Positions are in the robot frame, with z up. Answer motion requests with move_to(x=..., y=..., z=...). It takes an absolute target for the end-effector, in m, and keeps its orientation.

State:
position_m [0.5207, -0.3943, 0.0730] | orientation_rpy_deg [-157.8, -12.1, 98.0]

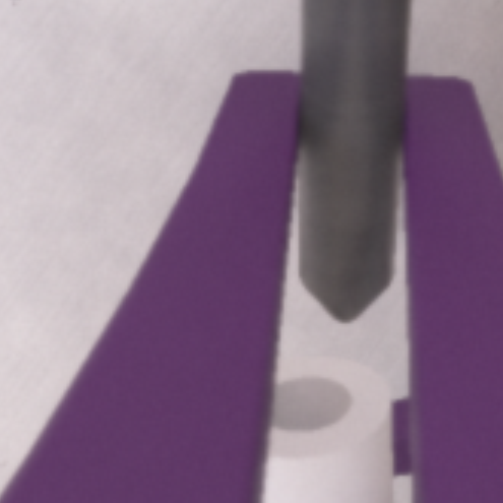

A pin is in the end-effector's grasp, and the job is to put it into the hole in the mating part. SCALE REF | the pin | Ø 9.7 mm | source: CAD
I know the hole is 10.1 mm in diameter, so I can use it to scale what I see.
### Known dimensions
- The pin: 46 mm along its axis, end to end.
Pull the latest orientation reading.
[-157.8, -12.1, 98.0]
